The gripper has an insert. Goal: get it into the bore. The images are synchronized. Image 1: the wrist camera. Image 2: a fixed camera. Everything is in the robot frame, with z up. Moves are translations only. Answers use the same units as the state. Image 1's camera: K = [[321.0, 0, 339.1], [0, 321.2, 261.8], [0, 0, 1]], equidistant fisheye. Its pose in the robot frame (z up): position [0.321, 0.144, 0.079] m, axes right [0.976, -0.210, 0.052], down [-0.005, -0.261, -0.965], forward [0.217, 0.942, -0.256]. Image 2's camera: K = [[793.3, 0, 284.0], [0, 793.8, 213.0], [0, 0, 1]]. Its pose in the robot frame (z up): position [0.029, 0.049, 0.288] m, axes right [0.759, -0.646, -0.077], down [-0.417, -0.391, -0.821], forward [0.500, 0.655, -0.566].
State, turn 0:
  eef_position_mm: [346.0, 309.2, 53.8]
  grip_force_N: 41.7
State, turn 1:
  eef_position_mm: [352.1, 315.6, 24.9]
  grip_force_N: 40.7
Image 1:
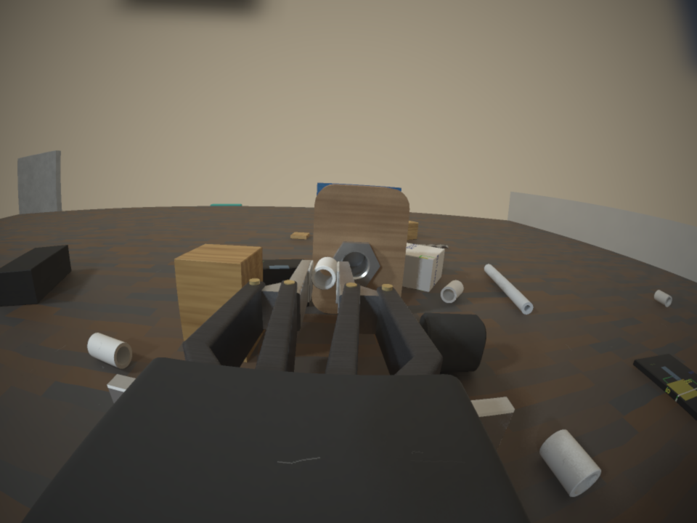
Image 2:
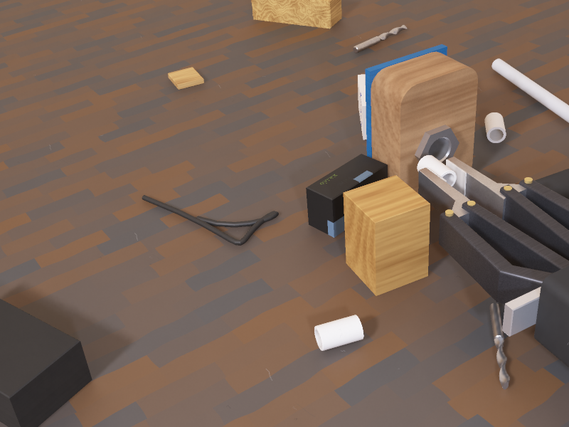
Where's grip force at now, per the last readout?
40.7 N
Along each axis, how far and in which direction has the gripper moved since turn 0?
[6.1, 6.4, -28.9]
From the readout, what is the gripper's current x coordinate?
352.1 mm
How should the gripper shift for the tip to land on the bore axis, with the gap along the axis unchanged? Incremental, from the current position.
[16.8, -3.3, 0.2]
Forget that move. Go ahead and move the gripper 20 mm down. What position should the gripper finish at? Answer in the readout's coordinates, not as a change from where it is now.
[352.1, 315.6, 4.9]
